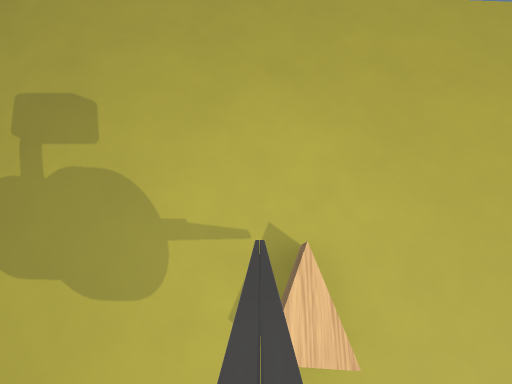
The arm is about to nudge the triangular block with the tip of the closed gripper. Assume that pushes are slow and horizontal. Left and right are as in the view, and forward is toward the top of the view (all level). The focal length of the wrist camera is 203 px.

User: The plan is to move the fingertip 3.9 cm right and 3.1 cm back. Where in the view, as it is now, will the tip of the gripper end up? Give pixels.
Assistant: (316, 287)

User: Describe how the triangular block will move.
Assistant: It slides, and turns clockwise by about 35° (seen from above).
